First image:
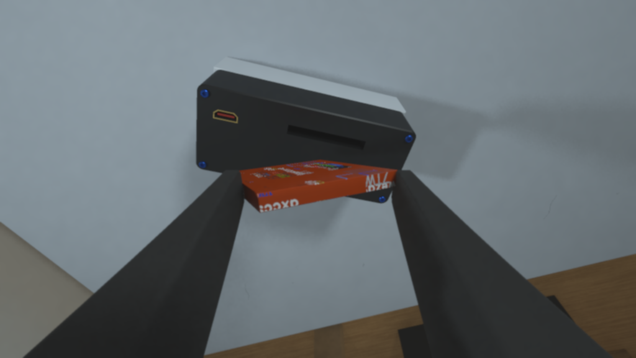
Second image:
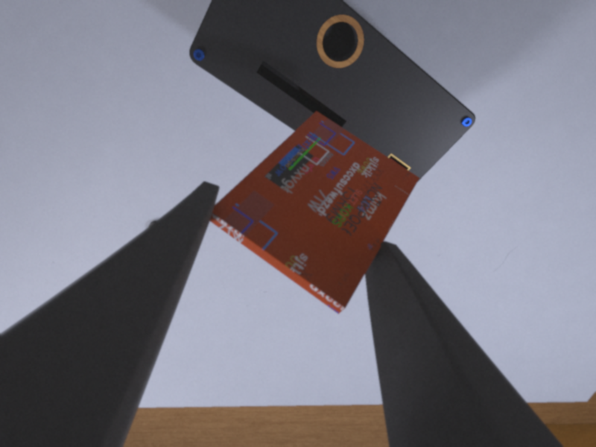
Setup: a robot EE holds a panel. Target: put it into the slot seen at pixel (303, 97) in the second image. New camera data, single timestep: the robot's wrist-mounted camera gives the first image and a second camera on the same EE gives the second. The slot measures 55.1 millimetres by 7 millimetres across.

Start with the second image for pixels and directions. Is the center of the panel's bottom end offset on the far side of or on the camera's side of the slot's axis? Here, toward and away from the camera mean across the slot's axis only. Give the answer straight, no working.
Far side

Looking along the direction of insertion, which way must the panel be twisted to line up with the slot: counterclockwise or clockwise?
clockwise

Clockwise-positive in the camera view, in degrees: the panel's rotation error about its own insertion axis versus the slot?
-13°

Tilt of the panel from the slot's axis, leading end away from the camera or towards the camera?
Towards

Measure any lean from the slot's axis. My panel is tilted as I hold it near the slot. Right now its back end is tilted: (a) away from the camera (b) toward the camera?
a
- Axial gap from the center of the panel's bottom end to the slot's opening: 46 mm
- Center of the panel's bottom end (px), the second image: [364, 148]
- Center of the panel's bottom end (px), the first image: [277, 171]
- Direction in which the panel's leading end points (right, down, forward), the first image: [-0.41, -0.11, 0.91]
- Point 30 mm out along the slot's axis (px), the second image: [304, 112]
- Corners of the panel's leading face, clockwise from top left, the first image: [226, 172], [319, 159], [320, 170], [228, 184]
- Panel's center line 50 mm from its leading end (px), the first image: [310, 181]
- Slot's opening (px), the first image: [326, 137]
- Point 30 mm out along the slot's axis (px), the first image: [327, 159]
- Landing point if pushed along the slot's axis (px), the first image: [284, 136]

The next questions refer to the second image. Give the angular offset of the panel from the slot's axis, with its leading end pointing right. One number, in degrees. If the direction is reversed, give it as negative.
+35

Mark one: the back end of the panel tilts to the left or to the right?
left
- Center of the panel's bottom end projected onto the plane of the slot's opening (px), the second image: [351, 118]
